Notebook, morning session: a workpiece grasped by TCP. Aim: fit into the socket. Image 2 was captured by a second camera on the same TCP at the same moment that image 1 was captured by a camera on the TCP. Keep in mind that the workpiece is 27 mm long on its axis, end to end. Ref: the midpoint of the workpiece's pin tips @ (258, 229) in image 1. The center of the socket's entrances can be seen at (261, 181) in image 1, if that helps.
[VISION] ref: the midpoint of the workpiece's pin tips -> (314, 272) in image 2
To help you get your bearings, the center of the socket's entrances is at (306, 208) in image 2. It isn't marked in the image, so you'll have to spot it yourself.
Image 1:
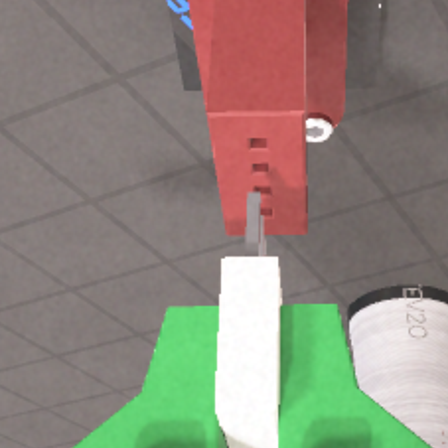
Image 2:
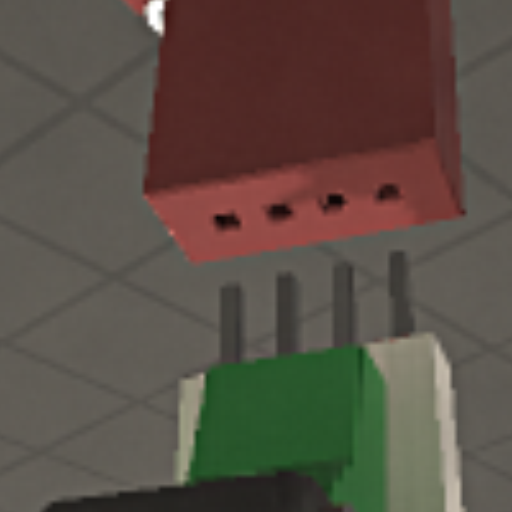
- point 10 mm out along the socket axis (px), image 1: (260, 246)
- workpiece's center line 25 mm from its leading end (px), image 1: (253, 422)
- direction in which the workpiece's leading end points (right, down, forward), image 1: [-0.01, -0.83, 0.56]
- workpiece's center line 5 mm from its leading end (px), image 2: (315, 321)
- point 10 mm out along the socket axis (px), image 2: (304, 302)
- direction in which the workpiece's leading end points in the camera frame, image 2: [-0.06, -0.80, 0.60]
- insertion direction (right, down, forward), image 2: [-0.03, -0.80, 0.59]
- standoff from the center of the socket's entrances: 6.9 mm
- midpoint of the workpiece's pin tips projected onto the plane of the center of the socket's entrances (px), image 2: (315, 208)
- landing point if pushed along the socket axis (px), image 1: (259, 184)

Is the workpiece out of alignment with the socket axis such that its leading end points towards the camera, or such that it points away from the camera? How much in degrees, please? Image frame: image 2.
0°

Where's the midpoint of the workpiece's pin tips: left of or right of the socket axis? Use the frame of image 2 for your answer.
right
